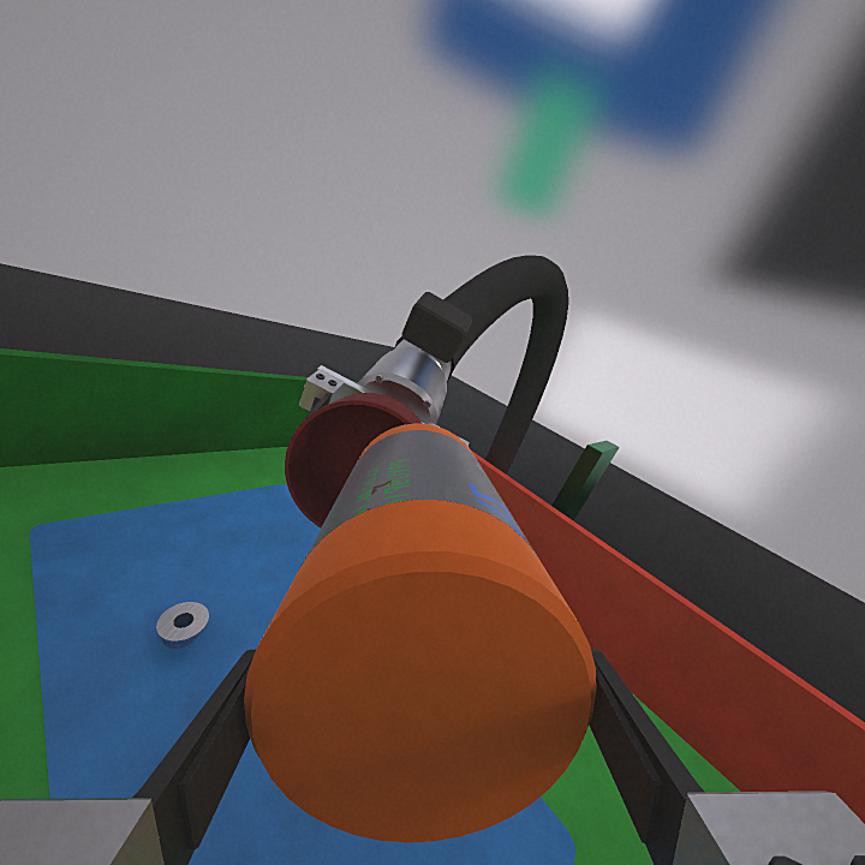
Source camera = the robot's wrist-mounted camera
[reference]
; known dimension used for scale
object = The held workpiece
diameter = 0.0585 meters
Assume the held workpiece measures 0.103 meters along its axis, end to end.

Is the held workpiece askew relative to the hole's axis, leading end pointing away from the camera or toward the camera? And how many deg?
away, 0.7°
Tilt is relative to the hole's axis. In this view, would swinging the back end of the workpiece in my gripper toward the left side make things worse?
No
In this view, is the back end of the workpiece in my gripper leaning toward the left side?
No
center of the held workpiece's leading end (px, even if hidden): (417,485)
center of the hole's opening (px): (358,473)
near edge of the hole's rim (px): (377,408)
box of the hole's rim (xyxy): [288, 404, 427, 535]
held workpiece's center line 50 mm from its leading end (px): (419,543)
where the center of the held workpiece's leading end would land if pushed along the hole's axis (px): (417,480)
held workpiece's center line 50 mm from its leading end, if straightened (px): (413,543)
